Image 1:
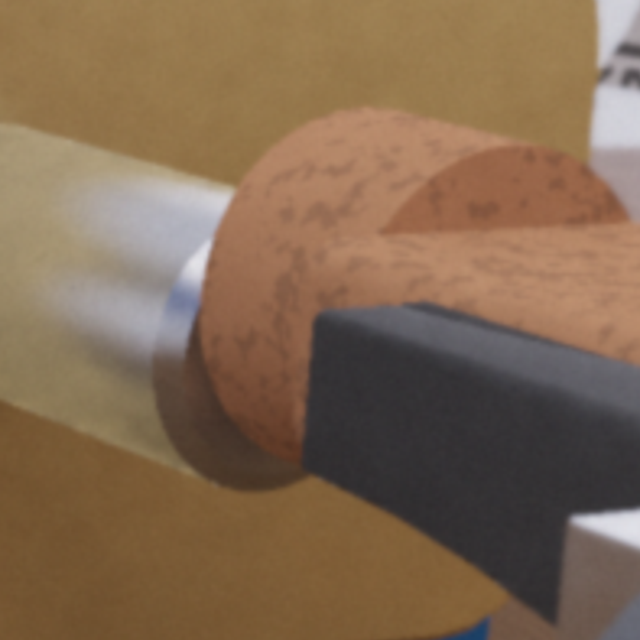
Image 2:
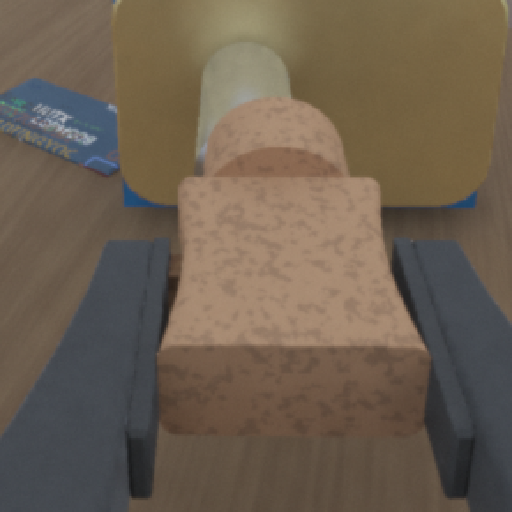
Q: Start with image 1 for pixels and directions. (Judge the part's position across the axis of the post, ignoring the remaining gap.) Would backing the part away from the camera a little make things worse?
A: Yes
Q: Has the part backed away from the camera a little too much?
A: Yes
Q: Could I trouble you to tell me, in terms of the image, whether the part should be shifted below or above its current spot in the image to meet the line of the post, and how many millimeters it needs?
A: Below, 5.1 mm
